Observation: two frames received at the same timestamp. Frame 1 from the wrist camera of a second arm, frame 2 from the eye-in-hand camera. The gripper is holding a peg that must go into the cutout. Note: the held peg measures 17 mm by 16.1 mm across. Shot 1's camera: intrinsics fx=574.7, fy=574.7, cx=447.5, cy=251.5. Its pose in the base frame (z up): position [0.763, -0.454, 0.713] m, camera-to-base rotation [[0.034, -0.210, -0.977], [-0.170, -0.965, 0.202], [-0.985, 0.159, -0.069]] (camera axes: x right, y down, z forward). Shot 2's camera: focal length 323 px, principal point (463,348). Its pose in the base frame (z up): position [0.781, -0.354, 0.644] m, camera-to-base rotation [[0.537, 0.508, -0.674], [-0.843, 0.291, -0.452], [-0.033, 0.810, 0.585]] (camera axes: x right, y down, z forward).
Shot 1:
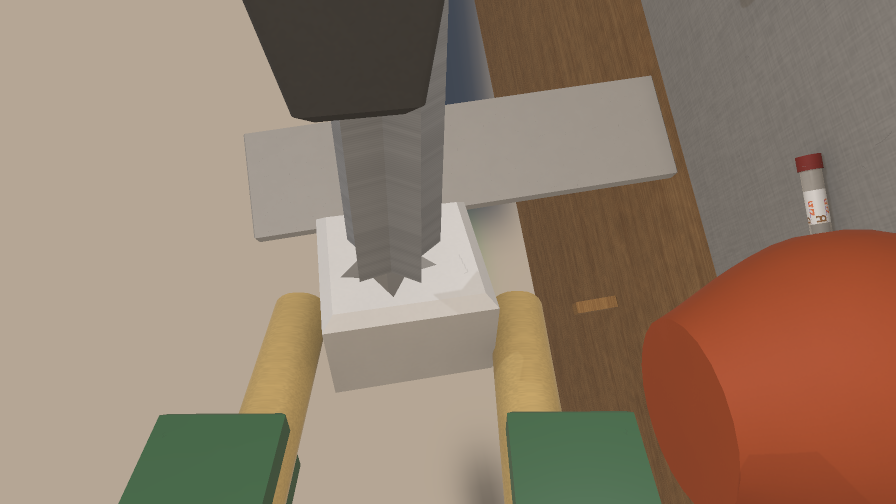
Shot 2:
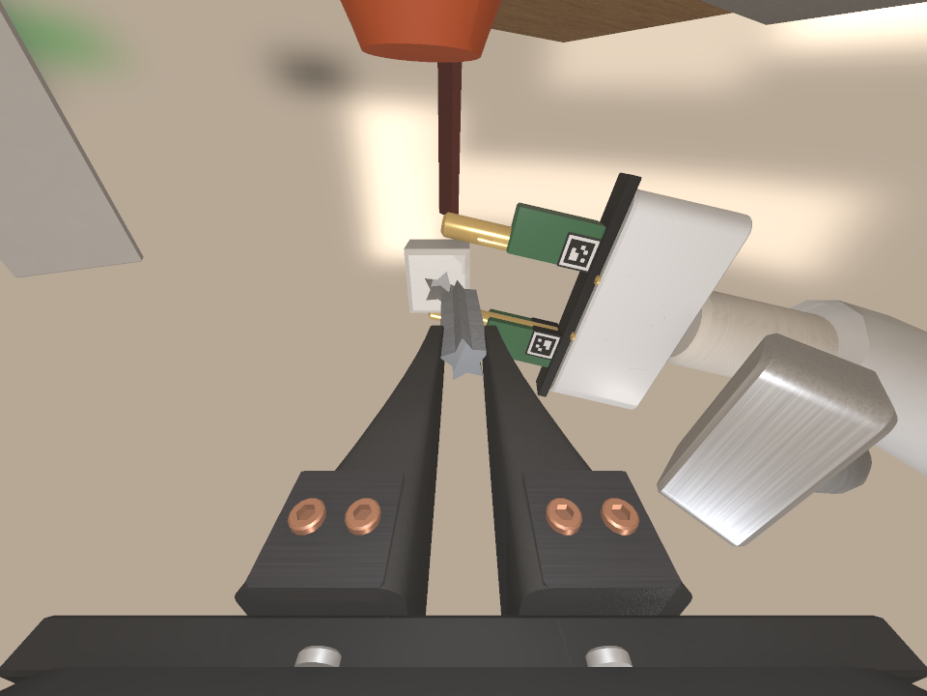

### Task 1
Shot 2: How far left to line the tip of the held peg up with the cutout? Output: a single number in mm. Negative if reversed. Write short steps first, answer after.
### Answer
Leading end at (459,297), cutout at (441,289)
Gap along the axis ≈ 11.8 mm
Pushed straight in, it lands at (459,288)
Its miss has a component of 18.4 px right
Scale that way ≈ 1.93 px/mm
Offset = 18.4 / 1.93 = 9.5 mm
=> 9.5
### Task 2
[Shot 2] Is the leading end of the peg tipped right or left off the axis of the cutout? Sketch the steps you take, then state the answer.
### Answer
Leading end at (459,297)
50 mm back along its center line: (464,350)
If it were straight, that would be at (458,351)
The difference has a component of 6.3 px right
At about 2.82 px/mm, that's 6.3 / 2.82 = 2.2 mm
Its rear end leans asin(2.2 / 50) = 3° that way, so its leading end points left
=> left
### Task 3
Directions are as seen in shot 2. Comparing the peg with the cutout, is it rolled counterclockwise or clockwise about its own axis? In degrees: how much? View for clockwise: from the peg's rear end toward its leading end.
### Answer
counterclockwise, 25°
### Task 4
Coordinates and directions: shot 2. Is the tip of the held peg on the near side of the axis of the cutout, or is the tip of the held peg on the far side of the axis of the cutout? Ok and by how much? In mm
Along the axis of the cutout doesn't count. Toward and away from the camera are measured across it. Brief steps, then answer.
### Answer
Shot 2: leading end at (459,297), cutout at (441,289)
Shot 1: leading end at (393,251), cutout at (387,259)
Let g be the gap along the axis, d the offset away from shot 2's camera, and s the offset to the right in shot 2
s ≈ 9.5 mm
In shot 2 it looks 2.1 mm out along the axis: 0.37 g + 0.93 d - 0.07 s = 2.1
In shot 1 it looks 1.4 mm out along the axis: 0.7 g + 0.04 d - 0.71 s = 1.4
Solving: g = 11.7 mm, d = -1.7 mm
=> near side, 1.7 mm
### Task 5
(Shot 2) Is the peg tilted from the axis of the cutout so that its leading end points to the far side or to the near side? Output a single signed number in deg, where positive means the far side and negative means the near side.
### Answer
1
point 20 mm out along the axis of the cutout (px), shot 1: (380,182)
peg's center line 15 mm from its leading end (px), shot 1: (389,187)
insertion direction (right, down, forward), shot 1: [-0.01, 0.71, 0.71]
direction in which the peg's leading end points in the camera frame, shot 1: [-0.03, 0.68, 0.74]
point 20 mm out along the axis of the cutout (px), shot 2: (438,305)
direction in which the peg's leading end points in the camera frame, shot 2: [-0.05, -0.51, 0.86]
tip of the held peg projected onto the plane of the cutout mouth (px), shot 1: (396,294)
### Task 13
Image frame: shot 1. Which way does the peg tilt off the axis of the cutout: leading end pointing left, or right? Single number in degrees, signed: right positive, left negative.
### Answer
-1
